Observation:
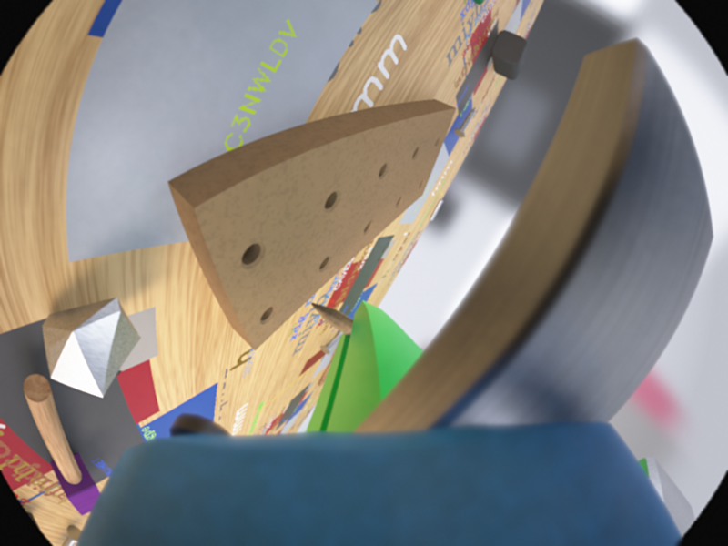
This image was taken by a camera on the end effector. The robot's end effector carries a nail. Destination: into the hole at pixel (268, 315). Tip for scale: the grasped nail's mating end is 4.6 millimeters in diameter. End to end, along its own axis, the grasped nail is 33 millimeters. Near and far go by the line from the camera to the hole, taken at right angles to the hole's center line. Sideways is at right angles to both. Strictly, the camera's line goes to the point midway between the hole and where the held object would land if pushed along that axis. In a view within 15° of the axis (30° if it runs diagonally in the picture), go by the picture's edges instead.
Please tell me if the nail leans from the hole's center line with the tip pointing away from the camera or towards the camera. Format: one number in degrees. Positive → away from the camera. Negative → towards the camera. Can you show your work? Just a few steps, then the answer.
If it were straight, the nail would be seen about 71° from end-on
It's seen about 72° from end-on
Its rear end leans 72 - 71 = 1° away from the camera, so its tip points towards the camera
=> -1

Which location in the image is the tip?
x=311, y=303

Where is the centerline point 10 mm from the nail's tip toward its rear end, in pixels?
x=340, y=321

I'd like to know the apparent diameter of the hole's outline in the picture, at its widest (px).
18 px

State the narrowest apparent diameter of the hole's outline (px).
8 px

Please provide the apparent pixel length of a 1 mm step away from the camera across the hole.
1.4

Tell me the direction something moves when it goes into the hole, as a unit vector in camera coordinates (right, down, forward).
[-0.80, -0.55, 0.24]

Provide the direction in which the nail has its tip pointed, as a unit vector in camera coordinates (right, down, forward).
[-0.85, -0.48, 0.20]

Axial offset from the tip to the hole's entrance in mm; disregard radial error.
9.9 mm

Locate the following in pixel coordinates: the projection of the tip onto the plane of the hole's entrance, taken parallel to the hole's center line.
x=287, y=284
